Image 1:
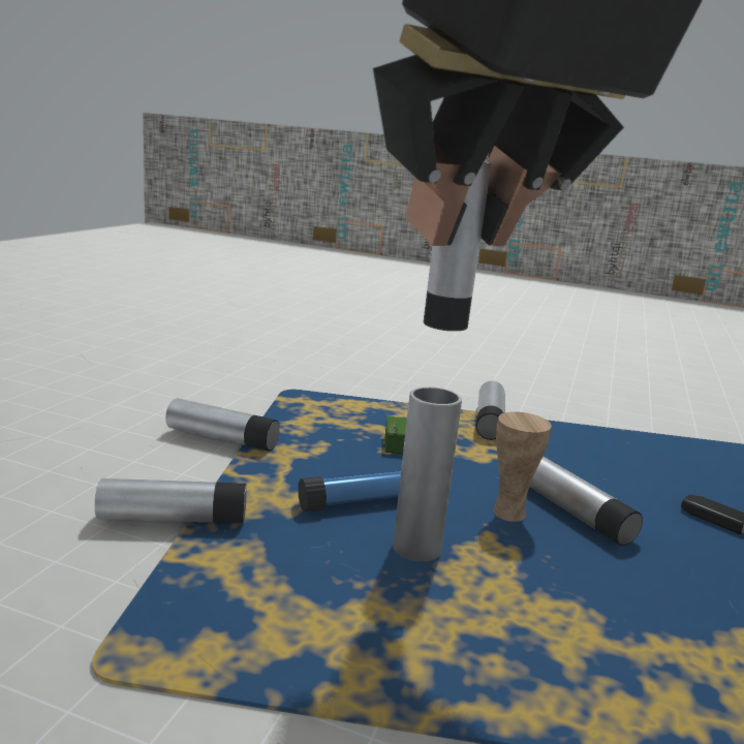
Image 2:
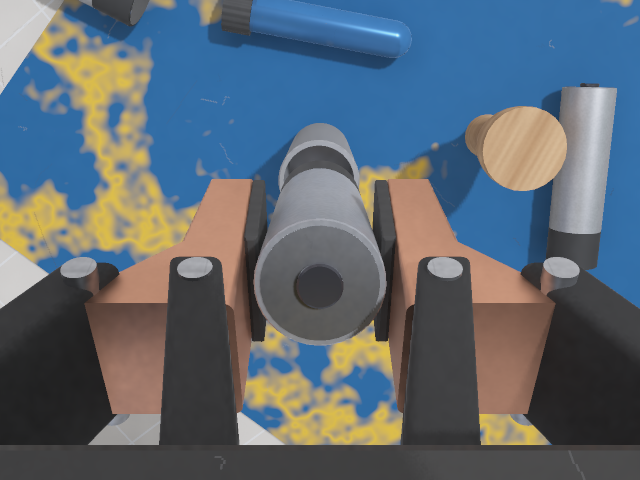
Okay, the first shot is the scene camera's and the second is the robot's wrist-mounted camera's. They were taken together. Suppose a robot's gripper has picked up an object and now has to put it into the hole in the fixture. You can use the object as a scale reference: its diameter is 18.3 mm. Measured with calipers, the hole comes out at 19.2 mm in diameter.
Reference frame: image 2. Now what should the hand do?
It's lined up and straight, so push it straight in.
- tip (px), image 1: (445, 325)
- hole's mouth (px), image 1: (435, 395)
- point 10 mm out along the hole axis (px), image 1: (438, 373)
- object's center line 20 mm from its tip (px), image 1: (451, 277)
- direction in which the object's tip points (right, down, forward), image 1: [-0.09, 0.94, 0.32]
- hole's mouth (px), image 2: (318, 181)
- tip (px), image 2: (320, 200)
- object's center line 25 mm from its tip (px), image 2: (320, 223)
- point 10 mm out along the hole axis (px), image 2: (318, 186)
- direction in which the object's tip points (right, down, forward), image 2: [0.00, -0.23, 0.97]
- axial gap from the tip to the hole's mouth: 30.5 mm
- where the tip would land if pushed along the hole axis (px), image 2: (320, 180)
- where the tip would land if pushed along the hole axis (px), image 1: (436, 395)
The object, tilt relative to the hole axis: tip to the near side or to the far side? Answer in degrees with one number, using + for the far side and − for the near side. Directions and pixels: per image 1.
0
